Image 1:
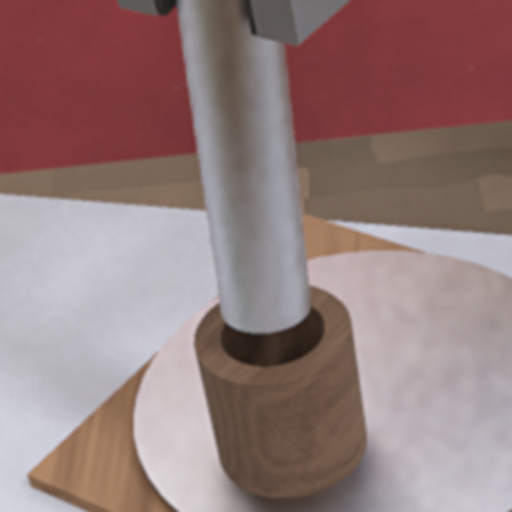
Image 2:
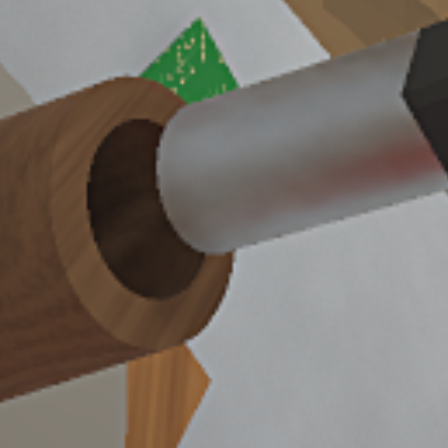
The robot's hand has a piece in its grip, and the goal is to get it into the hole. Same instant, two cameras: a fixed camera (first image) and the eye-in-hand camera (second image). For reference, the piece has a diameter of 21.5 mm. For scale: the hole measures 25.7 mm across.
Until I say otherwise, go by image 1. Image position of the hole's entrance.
(272, 331)
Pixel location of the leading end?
(266, 306)
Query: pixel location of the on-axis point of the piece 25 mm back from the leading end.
(255, 217)
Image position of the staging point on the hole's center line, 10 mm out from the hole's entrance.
(266, 299)
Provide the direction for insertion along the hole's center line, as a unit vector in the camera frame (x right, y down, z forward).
[0.07, 0.75, 0.65]
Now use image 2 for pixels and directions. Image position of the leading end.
(211, 176)
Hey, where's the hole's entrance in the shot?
(152, 206)
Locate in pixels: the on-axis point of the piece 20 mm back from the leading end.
(330, 140)
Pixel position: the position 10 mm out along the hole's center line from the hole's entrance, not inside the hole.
(212, 186)
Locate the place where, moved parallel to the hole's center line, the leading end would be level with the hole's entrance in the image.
(154, 195)
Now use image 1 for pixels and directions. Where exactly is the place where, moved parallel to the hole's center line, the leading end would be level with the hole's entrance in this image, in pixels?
(271, 336)
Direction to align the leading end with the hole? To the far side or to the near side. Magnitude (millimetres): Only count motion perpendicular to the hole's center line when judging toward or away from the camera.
1.6 mm to the far side
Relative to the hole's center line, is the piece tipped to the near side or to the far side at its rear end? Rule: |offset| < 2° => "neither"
Far side
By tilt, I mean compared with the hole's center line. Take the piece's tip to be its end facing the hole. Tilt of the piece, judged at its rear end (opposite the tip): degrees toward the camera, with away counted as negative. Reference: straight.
-3°
